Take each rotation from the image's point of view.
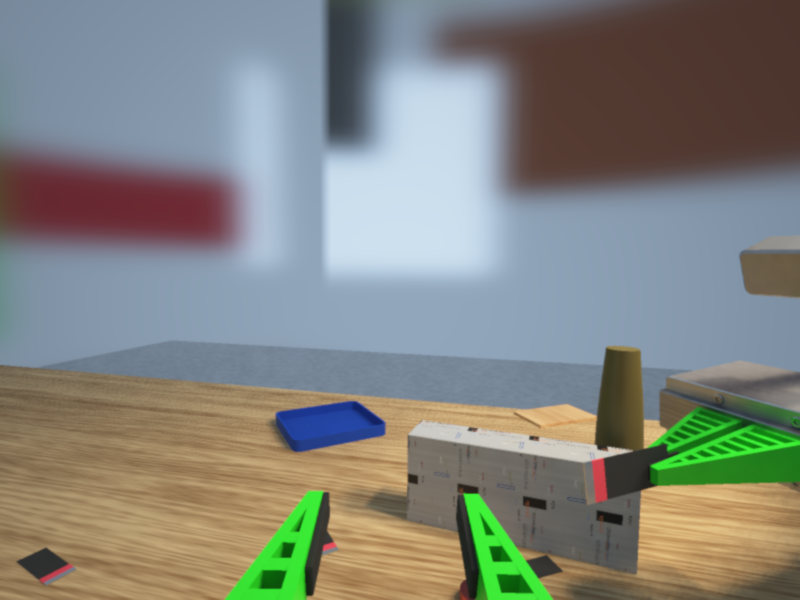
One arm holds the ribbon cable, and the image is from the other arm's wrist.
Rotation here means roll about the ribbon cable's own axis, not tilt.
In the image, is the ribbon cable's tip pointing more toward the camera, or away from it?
Toward

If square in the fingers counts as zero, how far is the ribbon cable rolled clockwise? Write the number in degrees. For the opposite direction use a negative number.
-8

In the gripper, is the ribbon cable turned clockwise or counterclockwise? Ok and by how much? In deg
8° counterclockwise
